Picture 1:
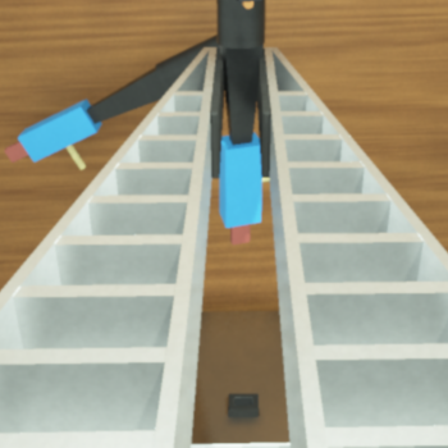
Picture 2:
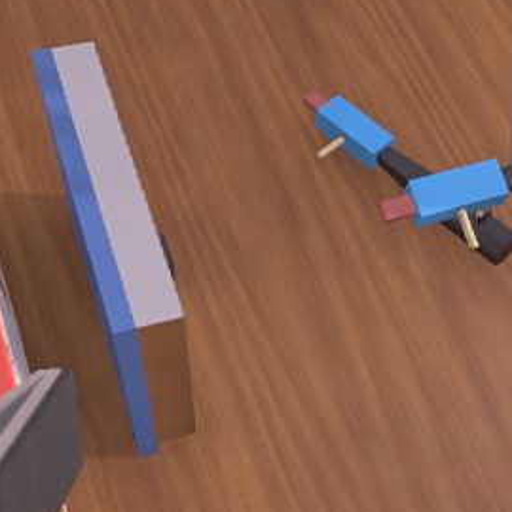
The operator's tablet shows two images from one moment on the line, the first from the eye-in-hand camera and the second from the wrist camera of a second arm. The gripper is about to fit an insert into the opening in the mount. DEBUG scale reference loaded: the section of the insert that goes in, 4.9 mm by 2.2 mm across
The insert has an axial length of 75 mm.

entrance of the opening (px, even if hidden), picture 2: [170, 255]
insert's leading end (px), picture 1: [240, 241]
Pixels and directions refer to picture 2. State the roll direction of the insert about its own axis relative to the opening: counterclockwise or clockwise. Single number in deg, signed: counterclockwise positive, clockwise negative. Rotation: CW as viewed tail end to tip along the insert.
+16
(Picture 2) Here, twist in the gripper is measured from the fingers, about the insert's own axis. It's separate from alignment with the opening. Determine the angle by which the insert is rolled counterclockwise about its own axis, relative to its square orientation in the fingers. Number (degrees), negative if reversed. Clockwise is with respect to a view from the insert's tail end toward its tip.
+16
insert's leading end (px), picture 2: [382, 212]
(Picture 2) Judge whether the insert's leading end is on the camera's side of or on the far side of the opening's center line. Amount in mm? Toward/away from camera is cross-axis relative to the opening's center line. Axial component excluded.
far side, 2.9 mm
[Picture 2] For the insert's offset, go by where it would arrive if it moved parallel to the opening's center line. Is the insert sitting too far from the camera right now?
Yes
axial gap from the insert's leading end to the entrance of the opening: 49.2 mm
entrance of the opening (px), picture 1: [243, 401]
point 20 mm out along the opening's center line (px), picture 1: [243, 342]
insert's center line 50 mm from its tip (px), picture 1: [241, 57]
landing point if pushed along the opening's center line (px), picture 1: [240, 392]
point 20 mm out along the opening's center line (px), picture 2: [260, 235]
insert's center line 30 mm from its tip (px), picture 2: [503, 180]
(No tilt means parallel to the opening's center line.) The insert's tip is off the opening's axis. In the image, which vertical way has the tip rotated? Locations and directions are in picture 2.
Down
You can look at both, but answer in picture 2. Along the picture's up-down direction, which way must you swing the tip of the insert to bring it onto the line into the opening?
Upward
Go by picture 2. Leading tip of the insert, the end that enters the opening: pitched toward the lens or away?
Away
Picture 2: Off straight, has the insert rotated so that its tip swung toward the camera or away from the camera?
Away from the camera
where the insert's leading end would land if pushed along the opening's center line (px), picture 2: [170, 260]
